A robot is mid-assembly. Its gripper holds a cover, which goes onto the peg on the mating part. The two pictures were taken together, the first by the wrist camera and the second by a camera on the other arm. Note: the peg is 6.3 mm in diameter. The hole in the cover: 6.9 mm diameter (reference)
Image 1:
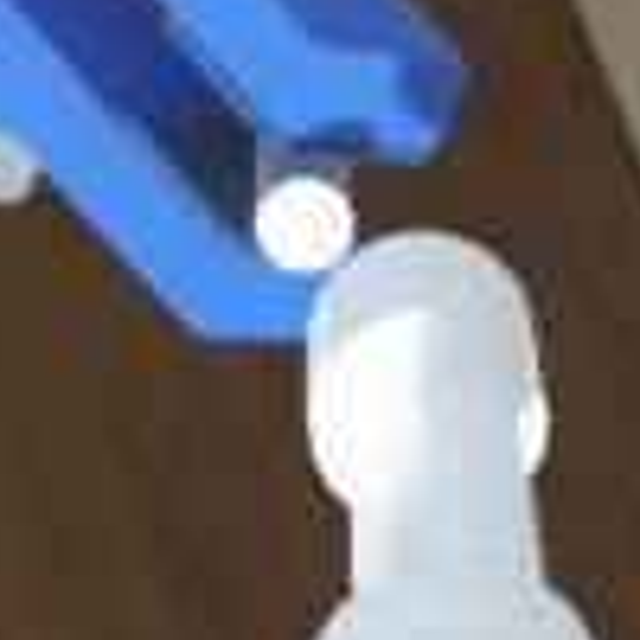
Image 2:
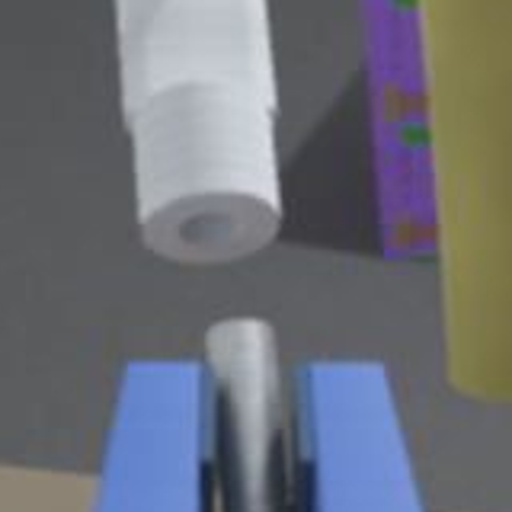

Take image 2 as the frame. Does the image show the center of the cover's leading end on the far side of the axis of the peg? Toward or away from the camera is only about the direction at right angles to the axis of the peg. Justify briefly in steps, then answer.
Image 2: leading end at [210, 229], peg at [239, 334]
Image 1: leading end at [421, 336], peg at [304, 226]
Let g be the gap along the axis, d the offset away from image 2's camera, and s the offset to the right in image 2
s ≈ -1.9 mm
In image 2 it looks 11.1 mm out along the axis: 0.89 g - 0.45 d = 11.1
In image 1 it looks 7.5 mm across the axis (right is positive): 0.9 d - 0.43 s = 7.5
Solving: g = 16.2 mm, d = 7.4 mm
Answer: yes

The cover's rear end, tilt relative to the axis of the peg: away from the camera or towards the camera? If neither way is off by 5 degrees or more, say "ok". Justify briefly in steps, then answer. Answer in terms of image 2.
Leading end at [210, 229]
20 mm back along its center line: [196, 71]
If it were straight, that would be at [196, 71]
The difference has a component of 0.0 px away from the camera
At about 5.5 px/mm, that's 0.0 / 5.5 = 0.0 mm
Its rear end leans asin(0.0 / 20) = 0° that way
Answer: ok

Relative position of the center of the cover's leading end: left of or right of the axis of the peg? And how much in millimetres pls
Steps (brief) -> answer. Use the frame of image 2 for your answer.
Leading end at [210, 229], peg at [239, 334]
Gap along the axis ≈ 16.2 mm
Pushed straight on, it lands at [223, 370]
Its miss has a component of 19.5 px left
Scale that way ≈ 10.26 px/mm
Offset = 19.5 / 10.26 = 1.9 mm
Answer: 1.9 mm left

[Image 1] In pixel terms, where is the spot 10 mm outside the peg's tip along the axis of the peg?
[305, 280]

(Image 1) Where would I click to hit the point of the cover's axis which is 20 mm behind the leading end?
[432, 467]

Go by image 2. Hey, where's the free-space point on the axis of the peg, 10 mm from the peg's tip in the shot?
[231, 244]

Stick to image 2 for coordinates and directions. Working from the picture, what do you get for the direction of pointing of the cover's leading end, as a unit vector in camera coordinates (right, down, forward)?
[0.08, 0.90, -0.43]

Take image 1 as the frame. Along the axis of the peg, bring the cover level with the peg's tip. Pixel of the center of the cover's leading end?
[412, 245]

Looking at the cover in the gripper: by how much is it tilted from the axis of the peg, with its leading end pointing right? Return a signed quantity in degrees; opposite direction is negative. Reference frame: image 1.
0
